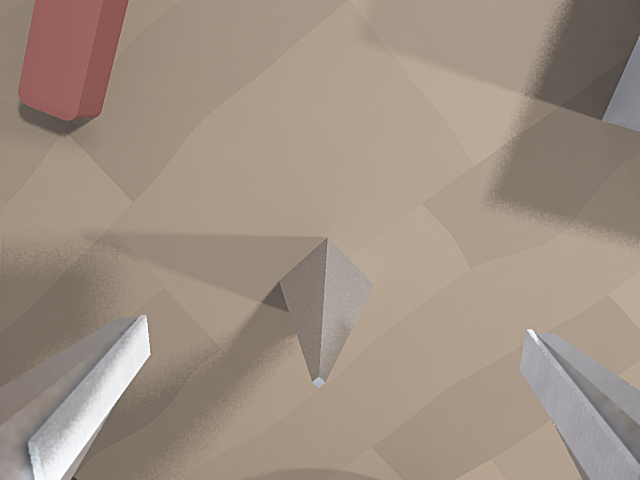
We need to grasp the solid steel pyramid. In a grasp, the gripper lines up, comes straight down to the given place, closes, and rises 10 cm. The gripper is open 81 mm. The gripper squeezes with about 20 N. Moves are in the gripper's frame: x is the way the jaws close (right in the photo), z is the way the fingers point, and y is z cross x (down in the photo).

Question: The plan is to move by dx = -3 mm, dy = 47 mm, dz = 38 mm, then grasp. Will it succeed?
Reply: No

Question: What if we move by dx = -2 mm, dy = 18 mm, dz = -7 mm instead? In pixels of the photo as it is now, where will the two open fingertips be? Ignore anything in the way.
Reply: (134, 425) and (511, 442)

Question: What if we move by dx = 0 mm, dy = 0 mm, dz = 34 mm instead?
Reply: (194, 277) and (478, 286)

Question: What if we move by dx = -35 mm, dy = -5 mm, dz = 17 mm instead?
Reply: (37, 280) and (358, 291)

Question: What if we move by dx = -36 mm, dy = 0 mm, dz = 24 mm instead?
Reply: (52, 286) and (352, 297)

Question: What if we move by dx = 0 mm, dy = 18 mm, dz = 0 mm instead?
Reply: (157, 404) and (512, 419)

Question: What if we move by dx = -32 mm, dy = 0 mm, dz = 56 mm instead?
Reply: (119, 248) and (361, 256)
